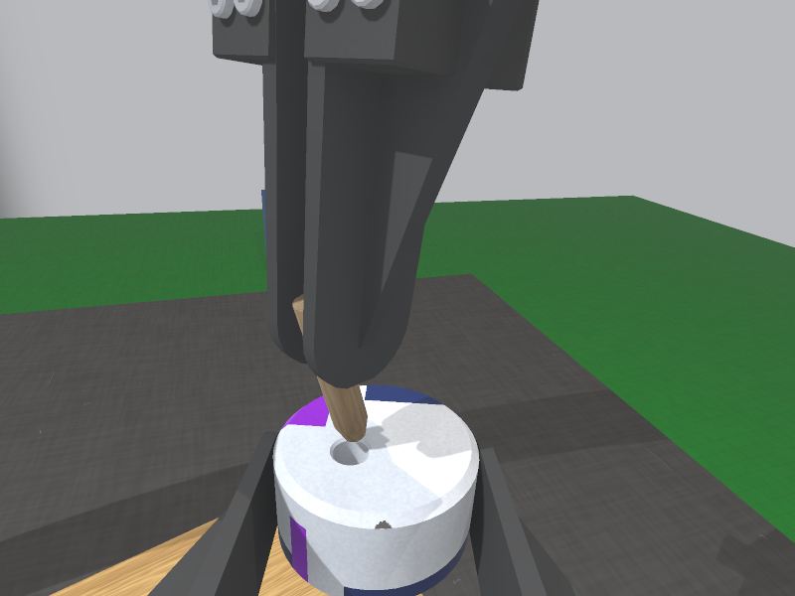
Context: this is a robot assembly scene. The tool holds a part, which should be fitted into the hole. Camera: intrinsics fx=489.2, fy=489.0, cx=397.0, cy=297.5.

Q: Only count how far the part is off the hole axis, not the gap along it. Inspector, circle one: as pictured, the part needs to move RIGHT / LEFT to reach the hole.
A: Left
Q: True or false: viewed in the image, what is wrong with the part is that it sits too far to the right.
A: True
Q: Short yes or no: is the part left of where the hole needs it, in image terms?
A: No
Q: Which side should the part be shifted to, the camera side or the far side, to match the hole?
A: The camera side, 2.7 mm.
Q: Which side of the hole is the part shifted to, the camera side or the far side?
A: The far side, 2.7 mm.
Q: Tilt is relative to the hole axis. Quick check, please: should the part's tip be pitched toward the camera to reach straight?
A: Yes
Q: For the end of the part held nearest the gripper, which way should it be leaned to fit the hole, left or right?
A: right
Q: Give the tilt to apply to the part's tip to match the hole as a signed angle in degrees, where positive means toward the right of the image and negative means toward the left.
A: -13°
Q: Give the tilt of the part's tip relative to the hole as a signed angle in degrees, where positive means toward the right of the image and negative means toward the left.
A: +13°
